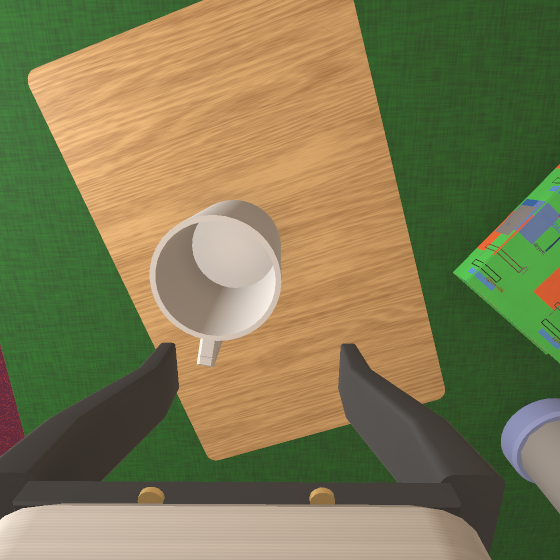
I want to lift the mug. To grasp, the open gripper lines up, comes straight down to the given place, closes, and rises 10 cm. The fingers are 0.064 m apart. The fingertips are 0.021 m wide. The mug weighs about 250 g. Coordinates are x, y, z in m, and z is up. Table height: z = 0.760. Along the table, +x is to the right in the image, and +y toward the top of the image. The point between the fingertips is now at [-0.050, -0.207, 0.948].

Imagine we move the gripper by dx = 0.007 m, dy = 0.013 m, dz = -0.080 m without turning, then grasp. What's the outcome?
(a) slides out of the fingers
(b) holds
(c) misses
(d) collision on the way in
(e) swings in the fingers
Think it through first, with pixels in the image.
Open fingertips: [224, 276] and [332, 277]
Their height above the table: 0.107 m
Way in: clear.
Between the pads: nothing. They close 0.006 m short of it.
Answer: c

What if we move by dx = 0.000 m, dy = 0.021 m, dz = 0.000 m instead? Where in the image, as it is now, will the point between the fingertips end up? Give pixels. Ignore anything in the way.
[257, 318]

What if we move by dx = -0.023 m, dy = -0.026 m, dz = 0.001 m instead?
[203, 424]

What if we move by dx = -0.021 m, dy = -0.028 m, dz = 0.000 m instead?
[210, 427]

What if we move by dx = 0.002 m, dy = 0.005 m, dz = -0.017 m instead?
[265, 337]

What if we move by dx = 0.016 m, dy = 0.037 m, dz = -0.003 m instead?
[299, 276]

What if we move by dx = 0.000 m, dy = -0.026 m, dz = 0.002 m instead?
[259, 425]

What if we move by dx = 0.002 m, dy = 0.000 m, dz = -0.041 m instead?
[266, 324]

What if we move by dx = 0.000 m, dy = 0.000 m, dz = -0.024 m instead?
[261, 340]
